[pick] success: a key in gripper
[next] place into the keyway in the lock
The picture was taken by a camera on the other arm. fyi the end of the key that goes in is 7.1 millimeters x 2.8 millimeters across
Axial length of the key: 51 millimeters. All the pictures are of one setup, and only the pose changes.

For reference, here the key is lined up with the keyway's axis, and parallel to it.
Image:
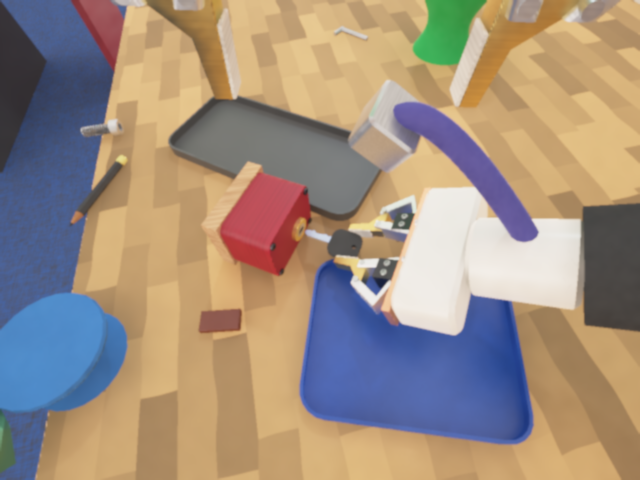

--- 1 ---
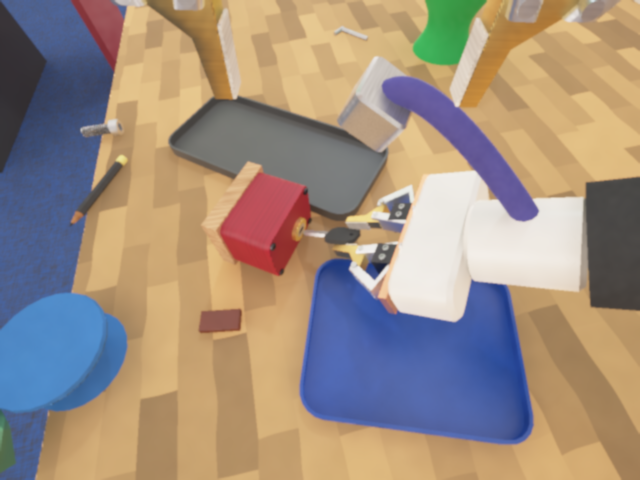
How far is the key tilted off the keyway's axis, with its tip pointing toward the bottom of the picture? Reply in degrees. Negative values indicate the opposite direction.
+11.9

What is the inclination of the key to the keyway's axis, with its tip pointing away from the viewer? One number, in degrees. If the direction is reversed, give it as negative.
+12.2
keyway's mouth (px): [301, 230]
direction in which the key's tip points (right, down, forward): [-0.89, -0.09, 0.44]

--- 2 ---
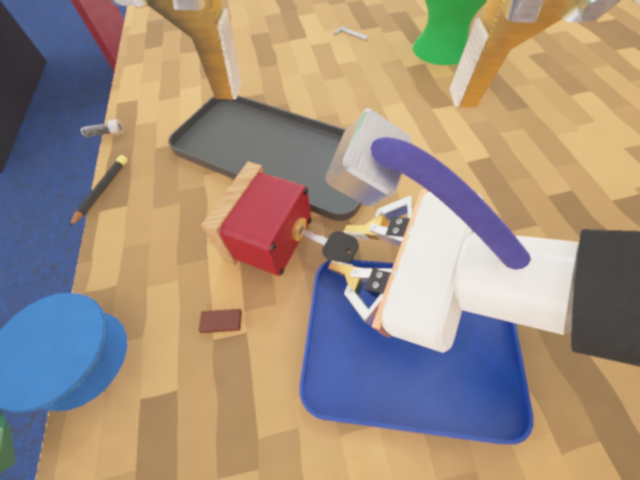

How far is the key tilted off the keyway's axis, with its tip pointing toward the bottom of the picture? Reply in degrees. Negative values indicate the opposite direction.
-4.3

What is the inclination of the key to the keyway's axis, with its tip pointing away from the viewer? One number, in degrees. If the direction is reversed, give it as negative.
+7.5
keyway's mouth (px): [301, 230]
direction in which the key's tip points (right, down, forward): [-0.85, -0.37, 0.38]

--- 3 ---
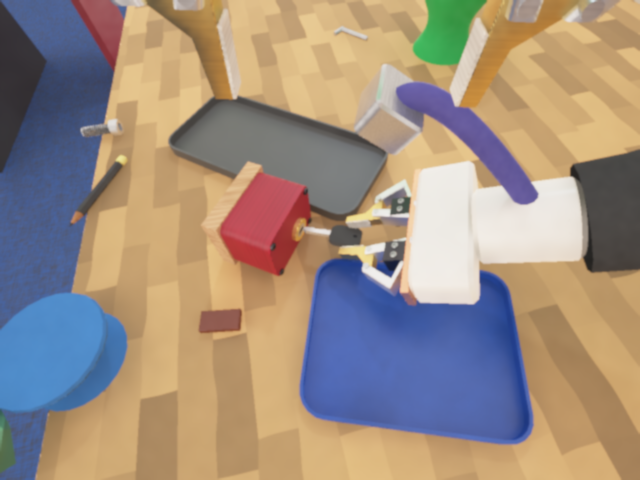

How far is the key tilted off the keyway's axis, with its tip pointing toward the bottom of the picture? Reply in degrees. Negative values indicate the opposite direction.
+8.8

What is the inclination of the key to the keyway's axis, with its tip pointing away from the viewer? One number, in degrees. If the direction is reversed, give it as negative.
-5.5
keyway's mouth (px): [301, 230]
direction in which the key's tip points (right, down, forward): [-0.97, -0.17, 0.16]

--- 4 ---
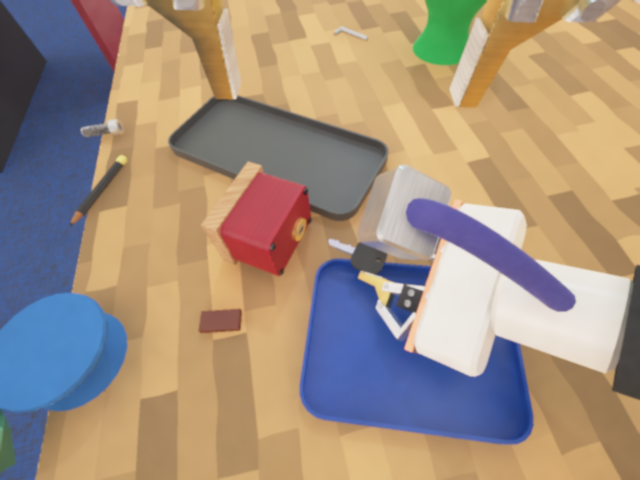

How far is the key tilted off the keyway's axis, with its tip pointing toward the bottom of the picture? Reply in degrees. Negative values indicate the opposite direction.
-2.9

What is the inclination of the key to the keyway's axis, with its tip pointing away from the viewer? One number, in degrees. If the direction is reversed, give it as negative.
+0.4
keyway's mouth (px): [301, 230]
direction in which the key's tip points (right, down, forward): [-0.89, -0.36, 0.26]

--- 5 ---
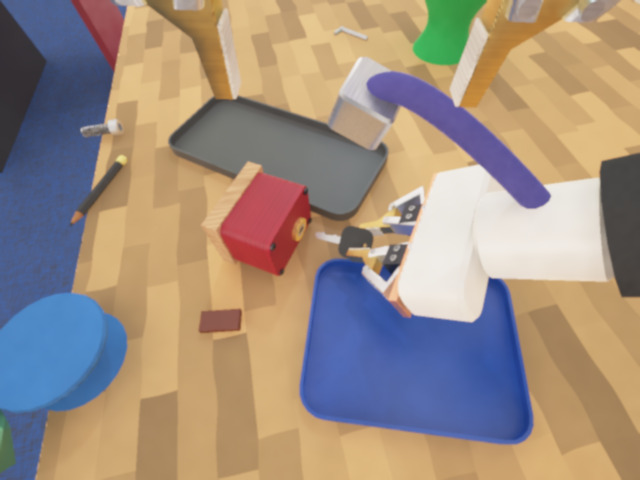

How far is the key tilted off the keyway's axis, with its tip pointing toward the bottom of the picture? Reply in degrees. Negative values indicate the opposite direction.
+4.7

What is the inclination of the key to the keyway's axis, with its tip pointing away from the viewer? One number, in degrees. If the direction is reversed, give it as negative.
+9.2
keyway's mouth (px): [301, 230]
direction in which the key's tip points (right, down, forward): [-0.89, -0.22, 0.41]
